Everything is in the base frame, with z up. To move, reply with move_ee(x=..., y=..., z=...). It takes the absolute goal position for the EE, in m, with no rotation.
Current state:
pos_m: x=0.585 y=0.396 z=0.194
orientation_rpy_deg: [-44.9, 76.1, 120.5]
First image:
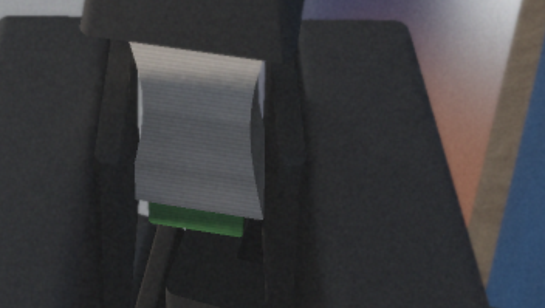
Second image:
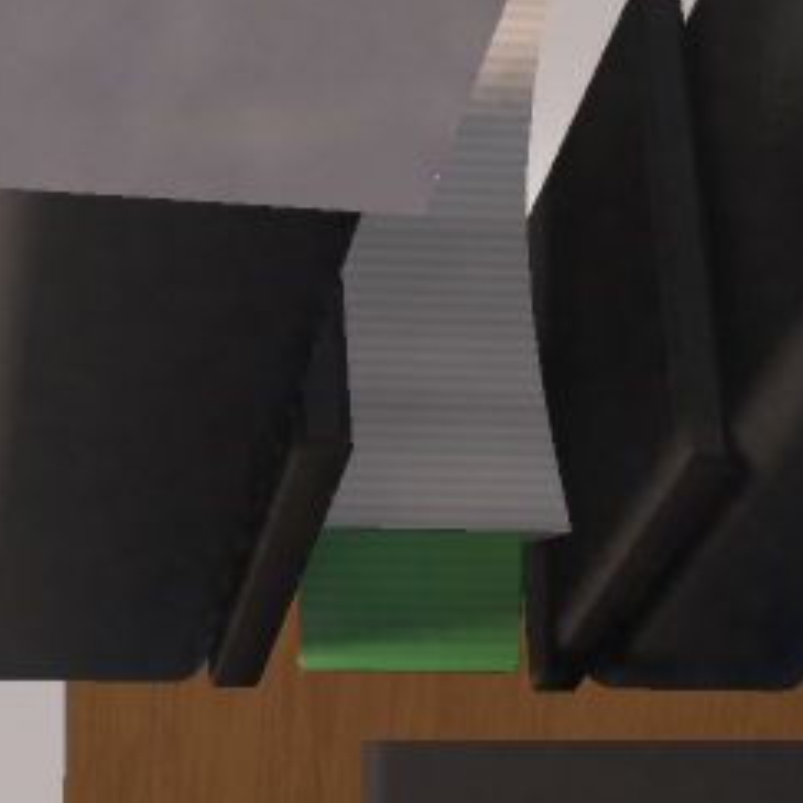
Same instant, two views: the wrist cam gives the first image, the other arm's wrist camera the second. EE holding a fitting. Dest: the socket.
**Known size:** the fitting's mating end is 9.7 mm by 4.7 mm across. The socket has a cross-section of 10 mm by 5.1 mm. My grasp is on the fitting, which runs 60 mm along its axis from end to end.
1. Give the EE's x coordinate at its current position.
0.585
